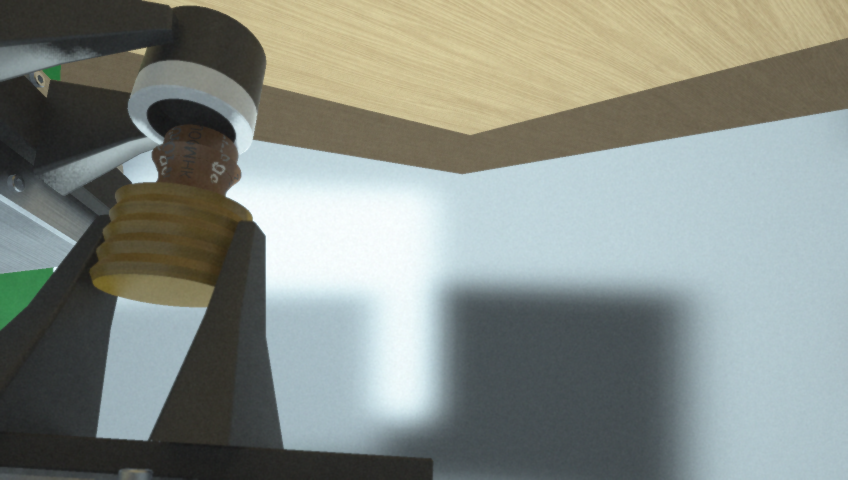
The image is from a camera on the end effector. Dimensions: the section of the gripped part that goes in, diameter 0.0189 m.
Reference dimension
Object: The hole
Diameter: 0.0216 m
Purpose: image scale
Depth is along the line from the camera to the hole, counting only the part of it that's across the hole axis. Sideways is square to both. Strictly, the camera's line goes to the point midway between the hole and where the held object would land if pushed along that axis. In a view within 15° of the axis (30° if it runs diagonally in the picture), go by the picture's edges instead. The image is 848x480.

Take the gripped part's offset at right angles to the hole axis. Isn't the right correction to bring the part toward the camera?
Yes
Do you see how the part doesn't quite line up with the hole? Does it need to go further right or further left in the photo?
It needs to go further left.
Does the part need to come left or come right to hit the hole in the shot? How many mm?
Left, 3.5 mm
